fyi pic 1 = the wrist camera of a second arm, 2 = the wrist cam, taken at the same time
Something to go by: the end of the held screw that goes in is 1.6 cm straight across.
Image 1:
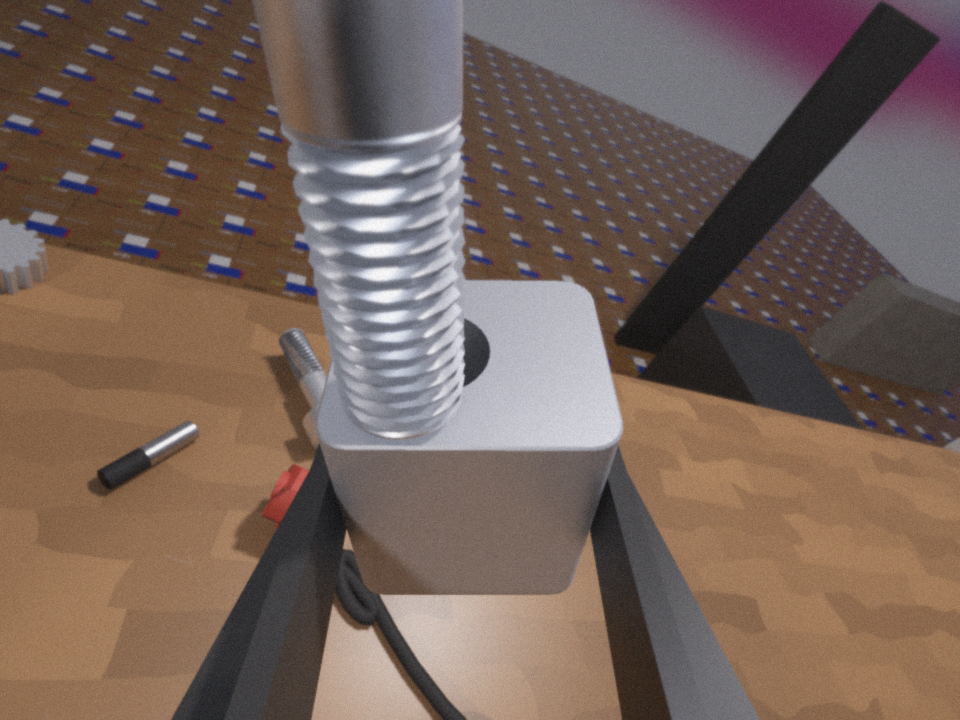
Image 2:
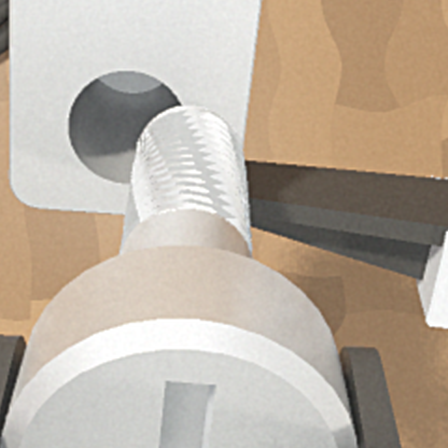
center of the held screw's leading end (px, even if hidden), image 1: [403, 395]
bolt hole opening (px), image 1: [430, 350]
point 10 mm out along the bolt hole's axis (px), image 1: [427, 295]
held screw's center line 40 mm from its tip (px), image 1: [366, 51]
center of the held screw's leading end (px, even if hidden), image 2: [189, 155]
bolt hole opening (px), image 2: [127, 128]
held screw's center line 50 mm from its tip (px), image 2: [184, 333]
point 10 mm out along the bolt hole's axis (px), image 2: [126, 154]
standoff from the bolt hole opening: 0.8 mm
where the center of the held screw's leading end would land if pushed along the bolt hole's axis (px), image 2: [189, 153]
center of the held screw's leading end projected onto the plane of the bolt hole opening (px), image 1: [404, 399]
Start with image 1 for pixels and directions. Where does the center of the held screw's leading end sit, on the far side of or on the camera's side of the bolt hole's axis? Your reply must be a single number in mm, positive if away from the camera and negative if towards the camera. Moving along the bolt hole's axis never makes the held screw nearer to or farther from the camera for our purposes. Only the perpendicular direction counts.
-8.7
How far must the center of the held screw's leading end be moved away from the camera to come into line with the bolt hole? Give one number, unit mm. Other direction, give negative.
8.7
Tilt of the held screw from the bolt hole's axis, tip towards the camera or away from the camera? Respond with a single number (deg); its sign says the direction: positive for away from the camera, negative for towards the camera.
-2.5
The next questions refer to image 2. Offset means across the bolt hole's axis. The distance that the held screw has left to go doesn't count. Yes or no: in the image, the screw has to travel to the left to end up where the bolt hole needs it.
Yes
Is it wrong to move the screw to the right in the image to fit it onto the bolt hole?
Yes
